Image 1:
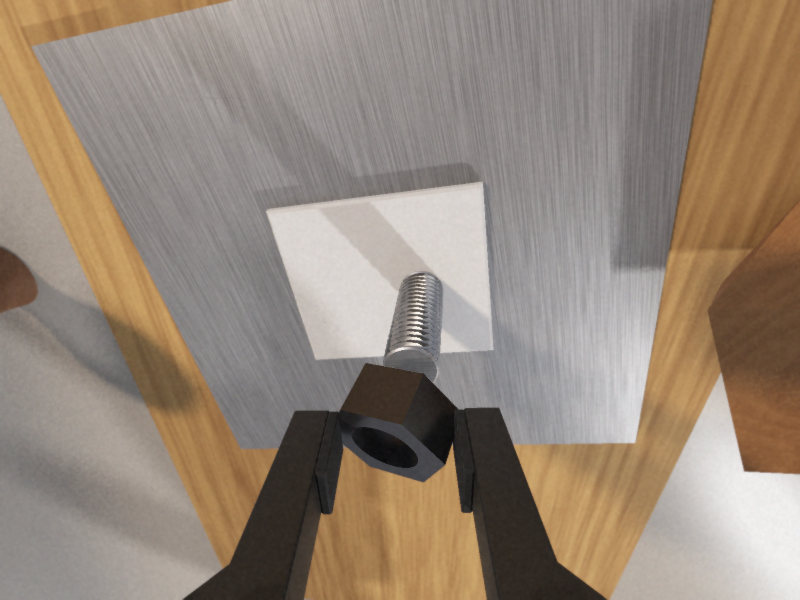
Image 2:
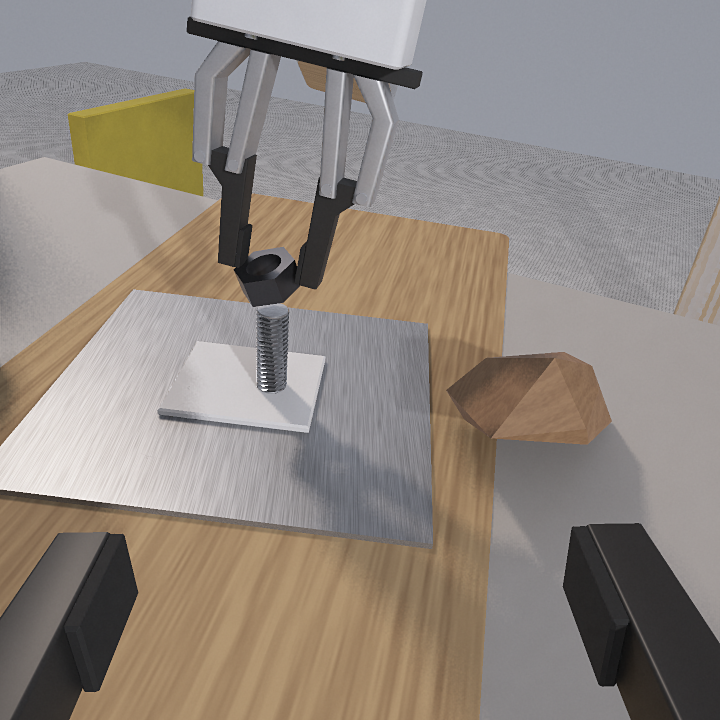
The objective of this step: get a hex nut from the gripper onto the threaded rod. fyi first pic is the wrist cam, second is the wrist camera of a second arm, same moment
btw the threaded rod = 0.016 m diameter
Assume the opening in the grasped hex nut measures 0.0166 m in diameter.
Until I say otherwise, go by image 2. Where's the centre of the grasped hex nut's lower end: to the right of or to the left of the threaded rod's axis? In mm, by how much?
0 mm
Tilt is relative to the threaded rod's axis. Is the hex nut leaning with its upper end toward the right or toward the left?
Its upper end is leaning toward the left.
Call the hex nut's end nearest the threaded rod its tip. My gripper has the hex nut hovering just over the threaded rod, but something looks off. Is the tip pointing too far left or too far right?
Too far right.
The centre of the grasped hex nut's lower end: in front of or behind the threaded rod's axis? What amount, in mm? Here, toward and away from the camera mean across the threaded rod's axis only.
0 mm
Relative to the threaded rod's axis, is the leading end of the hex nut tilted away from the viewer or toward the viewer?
away
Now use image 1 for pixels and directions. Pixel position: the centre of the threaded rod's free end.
(410, 370)
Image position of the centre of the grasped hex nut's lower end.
(405, 399)
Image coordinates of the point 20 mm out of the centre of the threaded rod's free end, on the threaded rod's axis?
(402, 427)
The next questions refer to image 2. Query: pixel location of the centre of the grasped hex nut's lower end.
(272, 288)
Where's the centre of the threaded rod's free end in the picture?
(272, 309)
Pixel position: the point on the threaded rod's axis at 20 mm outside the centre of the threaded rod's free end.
(273, 270)
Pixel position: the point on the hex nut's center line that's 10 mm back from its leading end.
(266, 271)
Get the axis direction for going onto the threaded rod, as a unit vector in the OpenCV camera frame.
[-0.08, 0.84, 0.53]
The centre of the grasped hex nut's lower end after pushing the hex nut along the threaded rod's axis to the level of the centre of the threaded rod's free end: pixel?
(272, 309)
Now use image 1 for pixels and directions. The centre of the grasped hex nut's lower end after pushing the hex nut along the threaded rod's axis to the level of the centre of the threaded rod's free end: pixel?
(409, 370)
